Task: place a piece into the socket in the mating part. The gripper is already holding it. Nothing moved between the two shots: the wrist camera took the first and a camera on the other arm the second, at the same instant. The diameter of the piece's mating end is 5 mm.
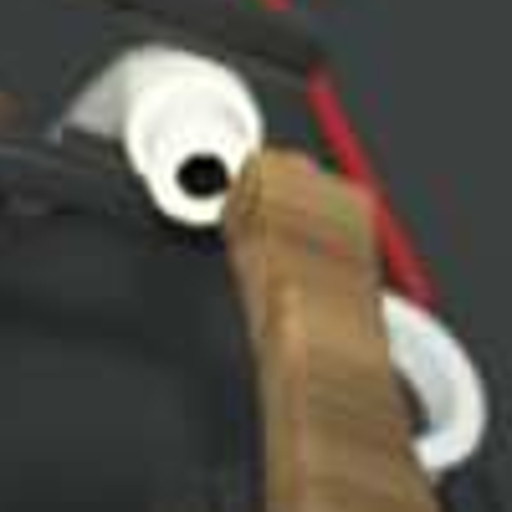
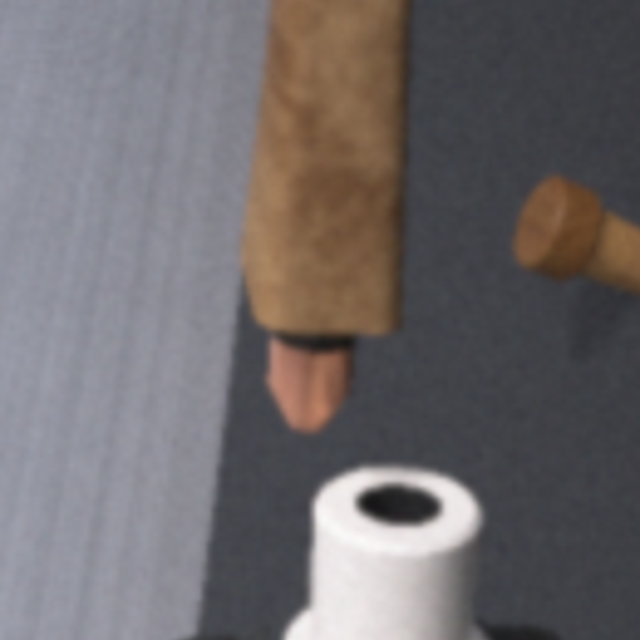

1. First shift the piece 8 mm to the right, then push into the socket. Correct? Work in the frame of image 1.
No. That move goes the wrong way. Swing the piece's tail end 3° to the right, pivoting on its tip. Move the piece 8 mm to the left. Then slide it straight in.

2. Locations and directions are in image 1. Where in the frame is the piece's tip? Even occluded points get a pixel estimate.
[288, 166]

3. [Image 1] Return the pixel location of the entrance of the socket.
[202, 176]

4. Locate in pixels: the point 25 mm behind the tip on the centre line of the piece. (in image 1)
[313, 297]

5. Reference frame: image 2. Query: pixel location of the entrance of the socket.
[399, 504]

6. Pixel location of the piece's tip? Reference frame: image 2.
[307, 421]

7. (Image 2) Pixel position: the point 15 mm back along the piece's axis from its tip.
[326, 189]

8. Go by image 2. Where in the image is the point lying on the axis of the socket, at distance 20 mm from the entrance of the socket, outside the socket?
[416, 179]

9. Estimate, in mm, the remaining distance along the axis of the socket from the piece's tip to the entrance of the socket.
2 mm

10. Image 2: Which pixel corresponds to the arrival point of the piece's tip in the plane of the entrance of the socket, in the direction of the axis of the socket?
[306, 457]

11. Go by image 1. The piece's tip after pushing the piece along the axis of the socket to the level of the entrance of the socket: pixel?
[284, 157]
